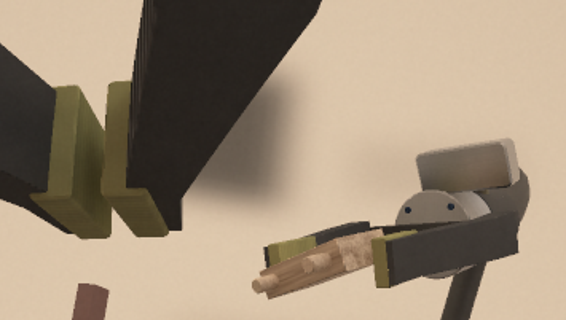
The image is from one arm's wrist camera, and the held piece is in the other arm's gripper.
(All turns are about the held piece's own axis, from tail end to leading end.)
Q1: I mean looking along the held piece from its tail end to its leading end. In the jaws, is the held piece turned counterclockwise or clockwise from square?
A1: Clockwise
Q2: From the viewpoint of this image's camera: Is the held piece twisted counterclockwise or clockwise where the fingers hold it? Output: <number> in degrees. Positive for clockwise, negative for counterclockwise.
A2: -15.7
